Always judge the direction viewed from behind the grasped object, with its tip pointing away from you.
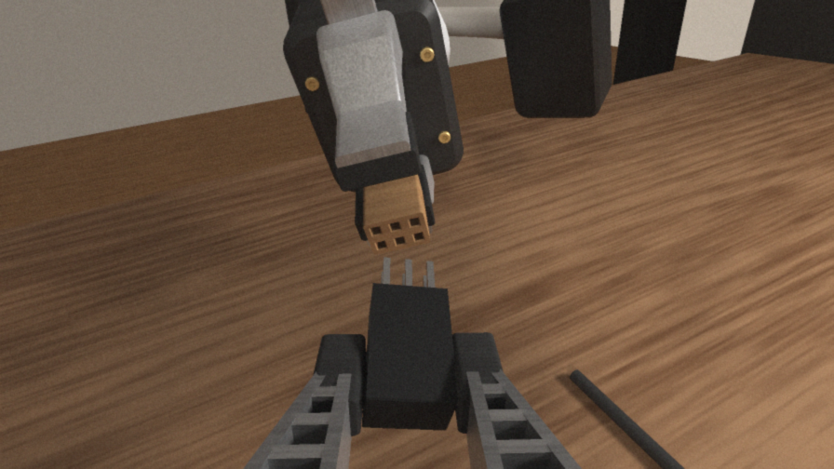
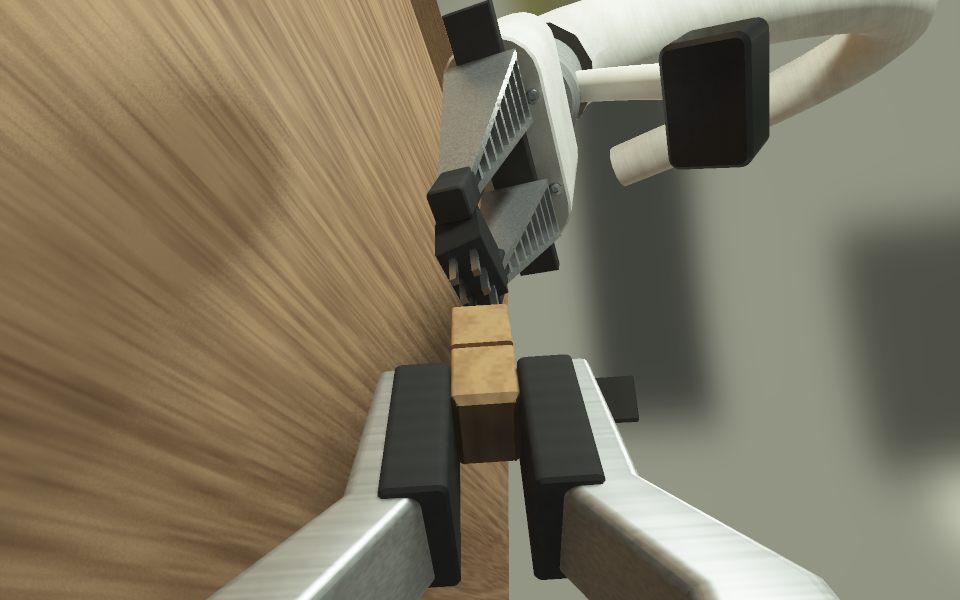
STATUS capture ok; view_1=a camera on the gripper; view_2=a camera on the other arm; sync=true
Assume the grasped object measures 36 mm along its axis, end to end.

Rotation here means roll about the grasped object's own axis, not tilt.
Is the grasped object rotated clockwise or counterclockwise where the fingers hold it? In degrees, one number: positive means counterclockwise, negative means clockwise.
-7
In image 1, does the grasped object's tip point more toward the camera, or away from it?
away
